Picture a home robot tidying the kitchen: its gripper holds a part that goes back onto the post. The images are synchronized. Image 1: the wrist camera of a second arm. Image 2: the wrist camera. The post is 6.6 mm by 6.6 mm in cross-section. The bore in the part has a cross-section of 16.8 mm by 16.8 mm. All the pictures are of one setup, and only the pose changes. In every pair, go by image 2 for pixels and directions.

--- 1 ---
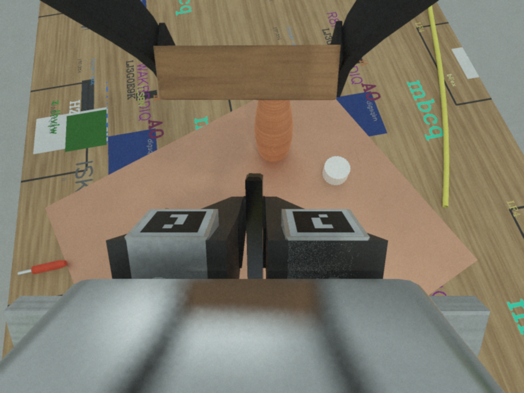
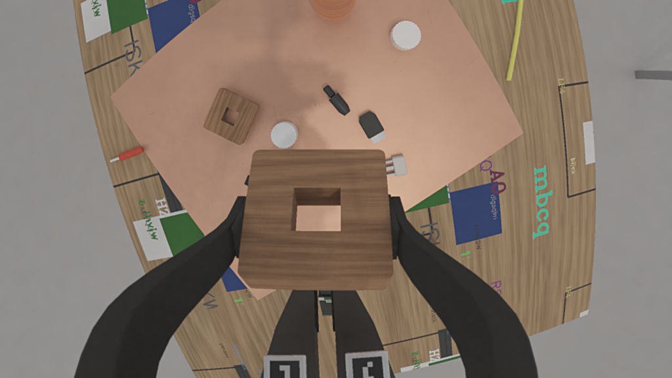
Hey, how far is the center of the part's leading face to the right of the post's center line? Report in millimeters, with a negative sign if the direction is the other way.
0.0
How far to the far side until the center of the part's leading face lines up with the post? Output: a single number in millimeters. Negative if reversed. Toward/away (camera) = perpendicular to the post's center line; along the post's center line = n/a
0.0
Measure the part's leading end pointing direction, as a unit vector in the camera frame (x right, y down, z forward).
[0.00, 0.51, 0.86]

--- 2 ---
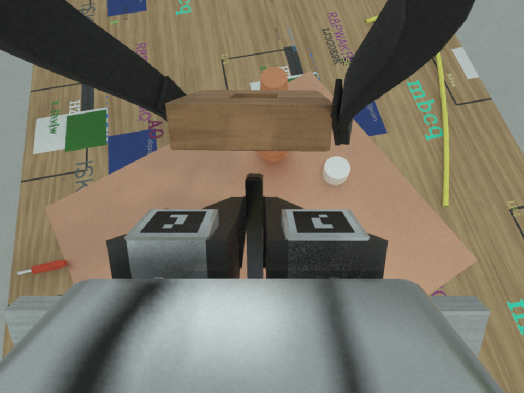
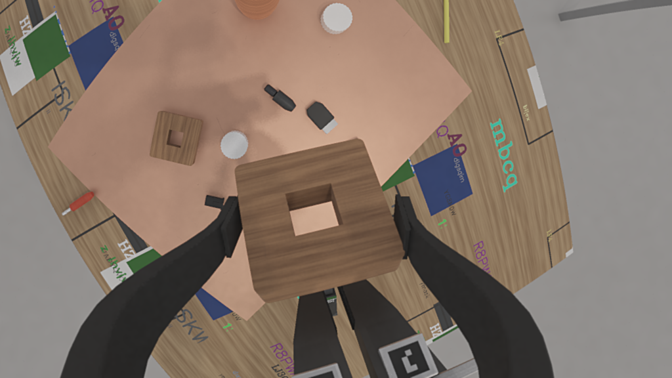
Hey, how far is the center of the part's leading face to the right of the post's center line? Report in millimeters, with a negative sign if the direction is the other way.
-0.4
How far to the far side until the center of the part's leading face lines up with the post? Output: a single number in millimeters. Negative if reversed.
-4.3
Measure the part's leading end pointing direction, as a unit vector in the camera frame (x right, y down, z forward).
[0.00, 0.51, 0.86]
